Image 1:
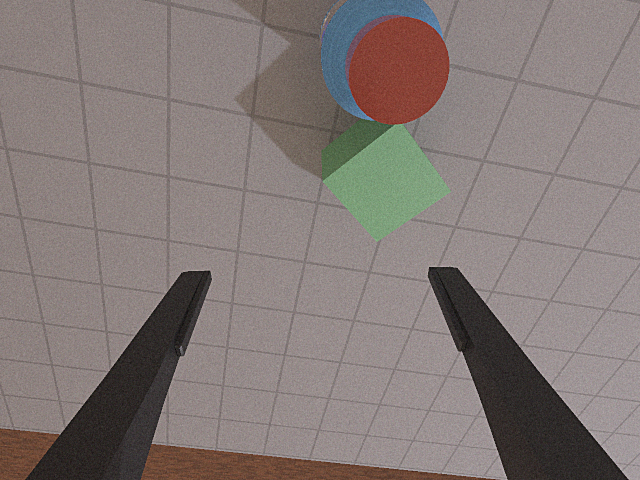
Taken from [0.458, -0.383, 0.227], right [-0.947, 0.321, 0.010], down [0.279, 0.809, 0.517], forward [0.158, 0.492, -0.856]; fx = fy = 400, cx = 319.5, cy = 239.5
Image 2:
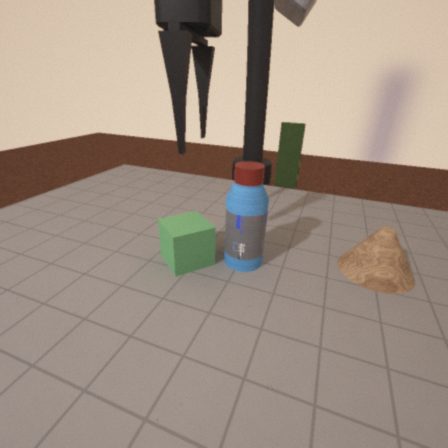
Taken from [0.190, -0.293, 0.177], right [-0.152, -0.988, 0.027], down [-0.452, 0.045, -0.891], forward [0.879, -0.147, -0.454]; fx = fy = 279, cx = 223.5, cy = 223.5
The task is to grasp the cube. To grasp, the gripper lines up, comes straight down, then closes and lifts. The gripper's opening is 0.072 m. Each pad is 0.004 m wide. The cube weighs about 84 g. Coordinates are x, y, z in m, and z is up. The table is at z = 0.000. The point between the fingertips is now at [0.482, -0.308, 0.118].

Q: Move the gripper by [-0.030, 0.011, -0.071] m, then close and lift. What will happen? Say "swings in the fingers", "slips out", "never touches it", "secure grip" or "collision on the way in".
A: never touches it

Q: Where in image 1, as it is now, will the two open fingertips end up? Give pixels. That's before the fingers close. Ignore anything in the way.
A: [310, 188] and [458, 186]

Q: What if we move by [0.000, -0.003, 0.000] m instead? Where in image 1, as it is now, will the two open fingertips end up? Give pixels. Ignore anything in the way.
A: [205, 267] and [424, 263]

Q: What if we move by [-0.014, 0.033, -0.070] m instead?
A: [295, 236] and [434, 234]
